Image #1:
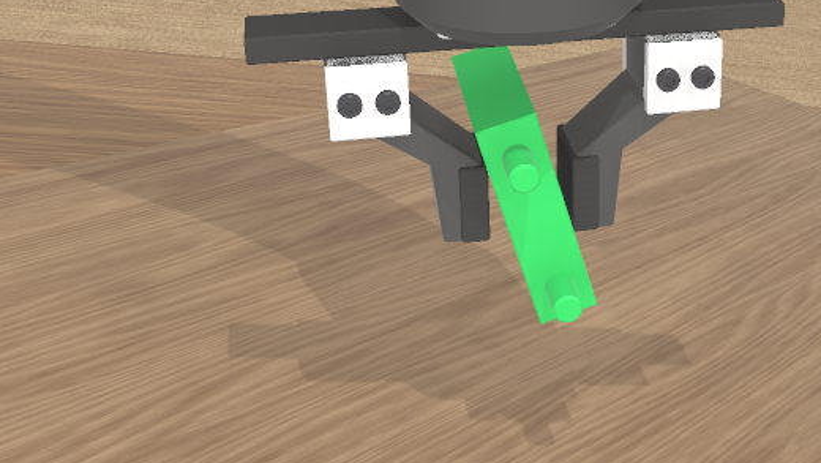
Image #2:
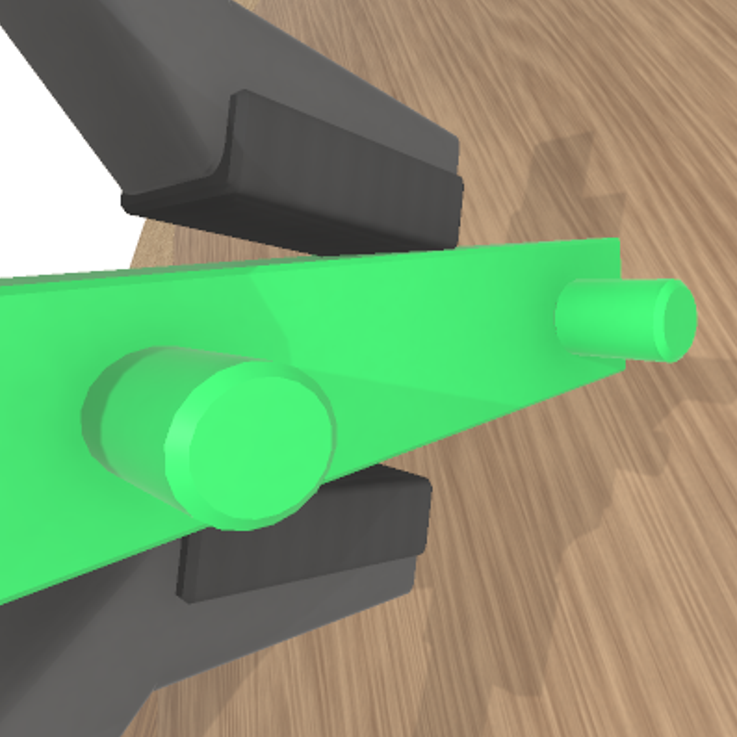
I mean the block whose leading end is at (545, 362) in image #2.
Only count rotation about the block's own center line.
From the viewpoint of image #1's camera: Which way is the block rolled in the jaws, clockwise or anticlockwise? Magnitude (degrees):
15° anticlockwise
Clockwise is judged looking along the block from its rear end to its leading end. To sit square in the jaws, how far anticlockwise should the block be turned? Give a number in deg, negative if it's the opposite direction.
15
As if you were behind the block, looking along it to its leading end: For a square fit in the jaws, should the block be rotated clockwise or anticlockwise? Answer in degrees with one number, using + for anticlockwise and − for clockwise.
15
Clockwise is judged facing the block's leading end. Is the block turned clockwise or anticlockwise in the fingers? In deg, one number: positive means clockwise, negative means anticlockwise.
-15
